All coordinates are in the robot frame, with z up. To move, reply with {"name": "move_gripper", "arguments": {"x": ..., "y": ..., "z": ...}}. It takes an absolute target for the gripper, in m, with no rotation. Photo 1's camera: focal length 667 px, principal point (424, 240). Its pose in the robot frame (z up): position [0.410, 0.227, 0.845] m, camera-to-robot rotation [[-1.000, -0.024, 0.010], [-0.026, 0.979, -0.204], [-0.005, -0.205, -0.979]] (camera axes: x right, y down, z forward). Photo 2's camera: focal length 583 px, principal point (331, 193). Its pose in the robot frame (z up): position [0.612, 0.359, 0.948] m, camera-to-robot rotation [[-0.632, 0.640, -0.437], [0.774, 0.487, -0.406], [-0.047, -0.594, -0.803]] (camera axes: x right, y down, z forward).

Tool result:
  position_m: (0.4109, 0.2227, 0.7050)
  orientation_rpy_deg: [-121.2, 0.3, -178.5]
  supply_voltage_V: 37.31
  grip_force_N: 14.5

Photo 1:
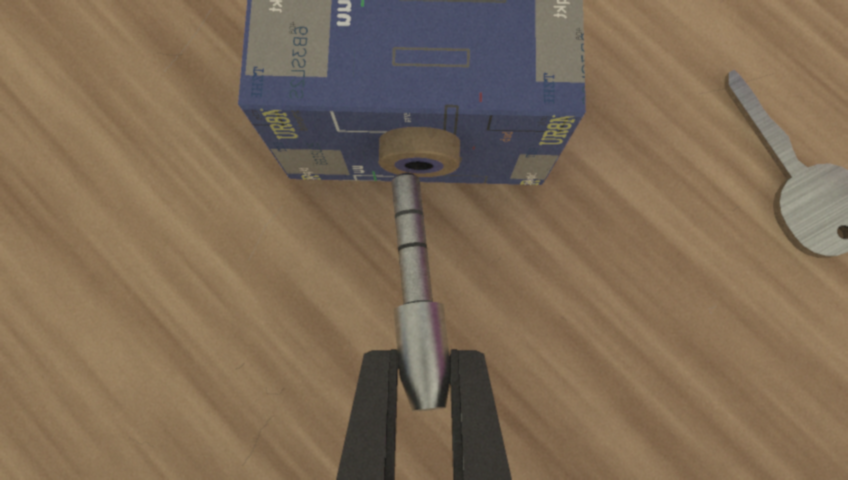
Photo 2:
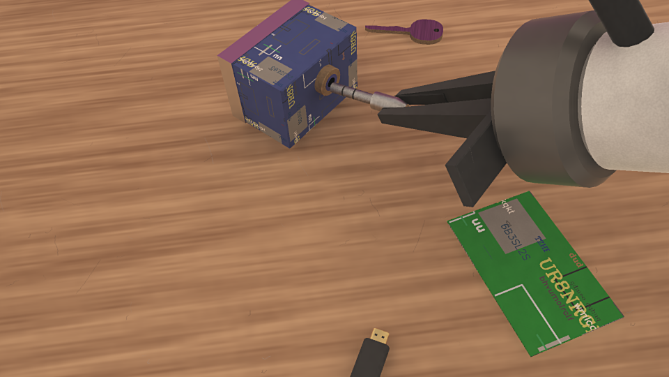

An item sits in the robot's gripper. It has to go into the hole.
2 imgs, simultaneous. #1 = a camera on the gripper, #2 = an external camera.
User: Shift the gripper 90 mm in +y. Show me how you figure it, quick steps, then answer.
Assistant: Now at (0.4109, 0.2227, 0.7050)
Move by (0.0000, 0.0900, 0.0000)
x: 0.4109 + 0.0000 = 0.4109
y: 0.2227 + 0.0900 = 0.3127
z: 0.7050 + 0.0000 = 0.7050
Answer: {"name": "move_gripper", "arguments": {"x": 0.4109, "y": 0.3127, "z": 0.7050}}
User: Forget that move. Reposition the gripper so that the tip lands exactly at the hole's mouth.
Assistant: {"name": "move_gripper", "arguments": {"x": 0.4079, "y": 0.2200, "z": 0.7049}}
